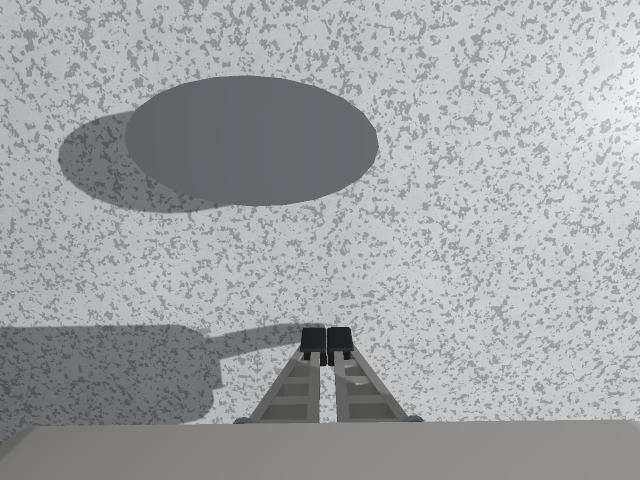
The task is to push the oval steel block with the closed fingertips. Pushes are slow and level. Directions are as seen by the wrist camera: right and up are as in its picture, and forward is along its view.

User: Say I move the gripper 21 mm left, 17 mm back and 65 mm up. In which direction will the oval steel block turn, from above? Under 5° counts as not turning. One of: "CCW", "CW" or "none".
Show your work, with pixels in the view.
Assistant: The push goes from (326, 335) to (267, 164).
In the view, it goes mostly up.
The center of mass is at (259, 145). Projected to the push's height, it's at (263, 146).
The push's line passes through the center of mass.
Pushing up, through the center of mass, slides it with almost no turn.
Answer: none
